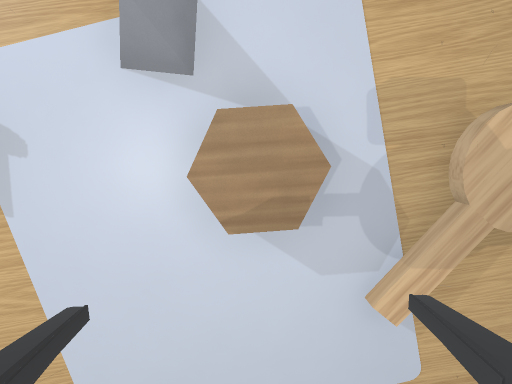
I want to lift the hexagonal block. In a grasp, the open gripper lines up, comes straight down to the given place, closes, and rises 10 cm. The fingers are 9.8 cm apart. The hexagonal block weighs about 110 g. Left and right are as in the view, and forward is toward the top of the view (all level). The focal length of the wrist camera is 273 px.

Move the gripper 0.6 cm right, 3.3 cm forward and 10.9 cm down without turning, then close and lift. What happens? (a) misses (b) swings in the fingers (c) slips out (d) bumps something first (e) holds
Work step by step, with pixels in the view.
Open fingertips: [184, 171] and [328, 168]
Their height above the table: 1.2 cm
Way in: clear.
The fingers overlap it by 2.5 cm from their tips.
Width at the pads: 8.4 cm
Once gripped, the pads press on it about 10° from head-on.
Weight: about 110 g
Center of mass: [258, 169], 0.2 cm horizontally from the middle of where it's gripped
The pads can hold that.
Answer: e
